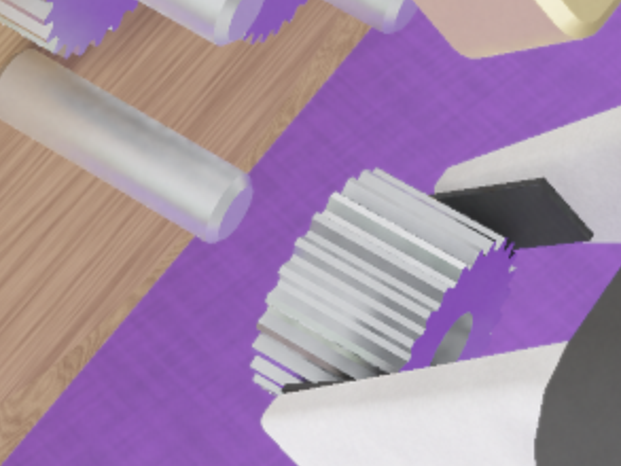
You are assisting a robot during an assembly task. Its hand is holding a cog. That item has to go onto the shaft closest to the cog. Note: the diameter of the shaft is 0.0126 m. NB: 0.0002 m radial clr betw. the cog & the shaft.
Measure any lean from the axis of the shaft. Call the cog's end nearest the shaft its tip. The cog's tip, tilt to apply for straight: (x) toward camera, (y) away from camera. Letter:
x
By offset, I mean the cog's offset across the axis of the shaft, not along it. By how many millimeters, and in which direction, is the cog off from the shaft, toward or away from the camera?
7 mm toward the camera
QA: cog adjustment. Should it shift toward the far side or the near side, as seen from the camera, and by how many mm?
Far side, 7 mm
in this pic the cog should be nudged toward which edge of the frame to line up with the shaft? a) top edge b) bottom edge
a
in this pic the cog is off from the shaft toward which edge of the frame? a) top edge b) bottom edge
b
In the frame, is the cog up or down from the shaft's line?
It's down from the line in the frame.
